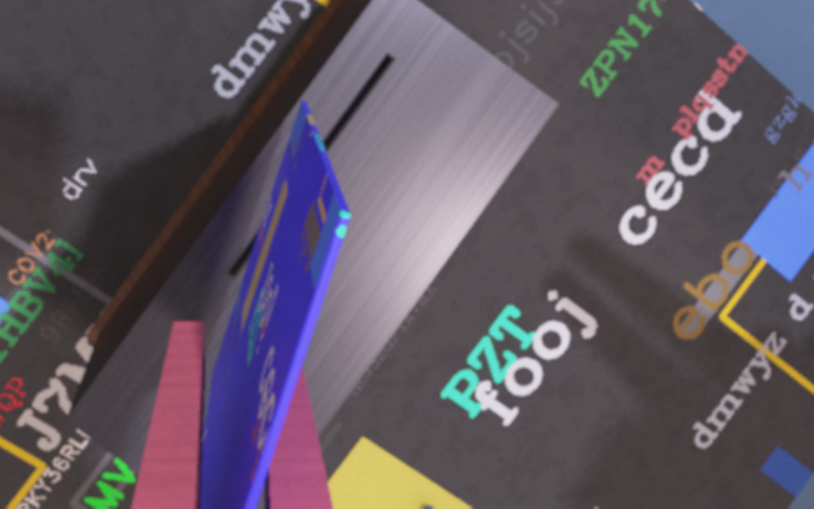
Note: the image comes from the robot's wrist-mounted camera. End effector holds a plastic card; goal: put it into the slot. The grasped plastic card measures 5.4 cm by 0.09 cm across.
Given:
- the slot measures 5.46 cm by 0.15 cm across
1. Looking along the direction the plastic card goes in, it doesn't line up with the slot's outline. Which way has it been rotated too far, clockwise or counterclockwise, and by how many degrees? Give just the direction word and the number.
counterclockwise 18

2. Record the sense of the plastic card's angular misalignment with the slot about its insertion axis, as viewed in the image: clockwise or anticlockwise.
anticlockwise

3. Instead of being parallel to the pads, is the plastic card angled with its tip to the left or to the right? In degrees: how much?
2° right

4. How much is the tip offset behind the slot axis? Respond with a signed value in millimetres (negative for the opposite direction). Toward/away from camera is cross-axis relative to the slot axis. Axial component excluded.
9

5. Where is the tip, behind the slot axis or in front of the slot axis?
Behind

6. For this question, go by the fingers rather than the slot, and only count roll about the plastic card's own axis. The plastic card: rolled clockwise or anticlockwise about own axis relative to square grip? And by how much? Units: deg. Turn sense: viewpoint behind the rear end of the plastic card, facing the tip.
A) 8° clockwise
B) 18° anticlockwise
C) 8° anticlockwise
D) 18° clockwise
D

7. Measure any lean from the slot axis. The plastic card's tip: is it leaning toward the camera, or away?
away

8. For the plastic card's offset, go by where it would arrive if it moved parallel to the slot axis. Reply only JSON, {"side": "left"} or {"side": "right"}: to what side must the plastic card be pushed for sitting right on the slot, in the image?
{"side": "right"}

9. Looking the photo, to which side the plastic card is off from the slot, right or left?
Left

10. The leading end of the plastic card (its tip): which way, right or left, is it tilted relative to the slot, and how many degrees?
Right, 2°

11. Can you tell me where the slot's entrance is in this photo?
[310, 166]

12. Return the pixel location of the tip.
[259, 234]

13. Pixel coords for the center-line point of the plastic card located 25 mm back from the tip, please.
[258, 277]

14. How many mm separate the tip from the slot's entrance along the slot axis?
Can't tell exactly from nearly end-on: probably 2 to 20 mm. A side view would settle it.

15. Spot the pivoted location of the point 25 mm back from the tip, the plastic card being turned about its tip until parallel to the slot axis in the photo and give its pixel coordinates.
[264, 283]

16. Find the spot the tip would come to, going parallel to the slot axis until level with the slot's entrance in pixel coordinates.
[258, 222]
